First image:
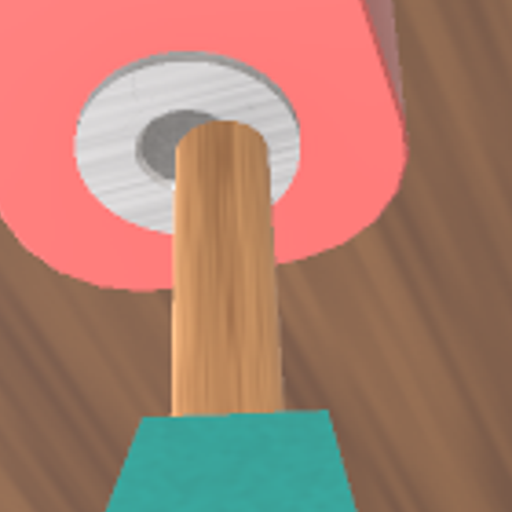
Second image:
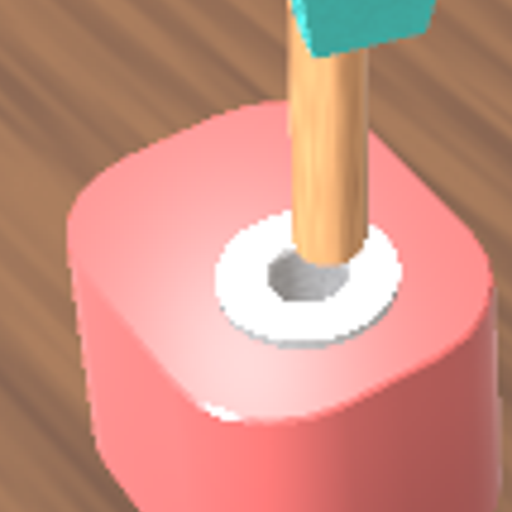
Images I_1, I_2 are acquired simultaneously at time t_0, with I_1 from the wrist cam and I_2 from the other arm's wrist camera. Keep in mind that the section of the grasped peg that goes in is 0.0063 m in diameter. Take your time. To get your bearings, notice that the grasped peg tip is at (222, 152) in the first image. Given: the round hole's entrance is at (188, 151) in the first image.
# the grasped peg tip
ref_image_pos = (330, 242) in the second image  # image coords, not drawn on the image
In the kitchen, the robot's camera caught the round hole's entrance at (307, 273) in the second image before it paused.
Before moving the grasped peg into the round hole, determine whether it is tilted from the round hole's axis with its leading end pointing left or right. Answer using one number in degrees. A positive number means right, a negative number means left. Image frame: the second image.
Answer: -3

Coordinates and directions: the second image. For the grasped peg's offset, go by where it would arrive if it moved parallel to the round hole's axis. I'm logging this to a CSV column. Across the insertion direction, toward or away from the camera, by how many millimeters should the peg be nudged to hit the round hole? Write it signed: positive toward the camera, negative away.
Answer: 1.8

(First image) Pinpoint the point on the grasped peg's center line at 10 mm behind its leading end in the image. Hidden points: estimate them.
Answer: (224, 262)

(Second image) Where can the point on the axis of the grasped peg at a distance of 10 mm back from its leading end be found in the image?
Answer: (329, 154)

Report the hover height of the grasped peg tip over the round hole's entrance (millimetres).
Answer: 1.6 mm

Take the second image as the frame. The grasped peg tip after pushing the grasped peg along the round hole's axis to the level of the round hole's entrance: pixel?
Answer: (331, 256)

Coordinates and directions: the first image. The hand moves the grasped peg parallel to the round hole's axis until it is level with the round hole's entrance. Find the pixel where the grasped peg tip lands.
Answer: (222, 136)

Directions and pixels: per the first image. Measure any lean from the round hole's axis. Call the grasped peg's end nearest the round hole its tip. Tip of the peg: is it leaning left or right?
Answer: Left.

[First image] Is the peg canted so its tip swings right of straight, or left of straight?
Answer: Left

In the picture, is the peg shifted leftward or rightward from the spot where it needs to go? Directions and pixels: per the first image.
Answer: It's shifted rightward.
